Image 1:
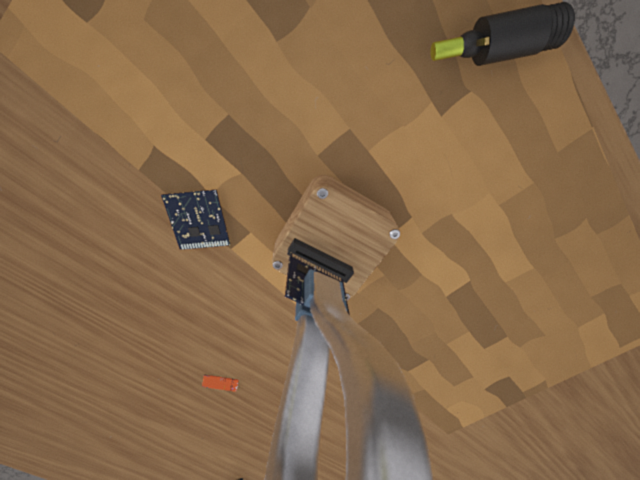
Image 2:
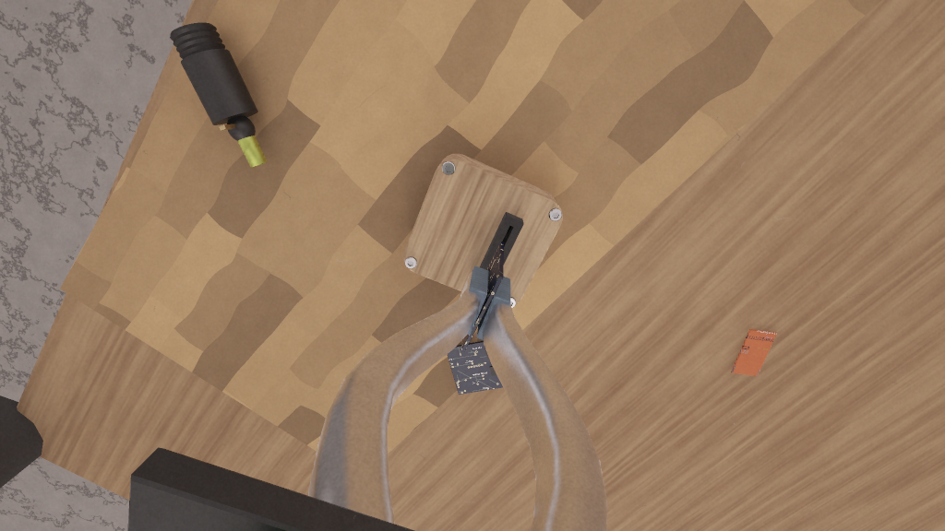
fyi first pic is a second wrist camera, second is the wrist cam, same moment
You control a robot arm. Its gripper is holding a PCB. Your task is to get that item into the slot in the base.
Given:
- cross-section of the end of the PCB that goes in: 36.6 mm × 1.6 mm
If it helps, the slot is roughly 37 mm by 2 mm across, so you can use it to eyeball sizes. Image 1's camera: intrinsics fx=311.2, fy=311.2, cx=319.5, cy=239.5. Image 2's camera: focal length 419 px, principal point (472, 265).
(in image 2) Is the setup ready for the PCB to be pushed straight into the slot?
Not yet. Swing the PCB's rear end 2° to the right, pivoting on its leading end. Shift the PCB 5.2 mm to the right and 3.7 mm toward the viewer. Then push it straight in.
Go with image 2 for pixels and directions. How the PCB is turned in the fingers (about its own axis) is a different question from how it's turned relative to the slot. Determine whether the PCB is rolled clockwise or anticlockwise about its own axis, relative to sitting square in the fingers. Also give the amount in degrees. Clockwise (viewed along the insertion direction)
4° clockwise
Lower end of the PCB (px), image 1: (316, 267)
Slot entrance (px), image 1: (321, 263)
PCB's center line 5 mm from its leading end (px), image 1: (317, 271)
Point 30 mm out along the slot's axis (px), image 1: (323, 293)
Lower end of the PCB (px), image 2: (486, 274)
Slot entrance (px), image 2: (496, 258)
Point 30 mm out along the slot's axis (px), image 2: (497, 282)
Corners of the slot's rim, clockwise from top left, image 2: (510, 225), (513, 226), (483, 289), (479, 288)
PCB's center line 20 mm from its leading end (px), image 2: (484, 292)
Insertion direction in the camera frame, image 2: [0.03, -0.37, 0.93]
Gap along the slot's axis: 11.9 mm
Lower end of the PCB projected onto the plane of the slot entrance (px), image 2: (486, 265)
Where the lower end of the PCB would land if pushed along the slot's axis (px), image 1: (316, 256)
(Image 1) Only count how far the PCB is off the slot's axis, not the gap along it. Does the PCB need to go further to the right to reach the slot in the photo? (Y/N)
Y
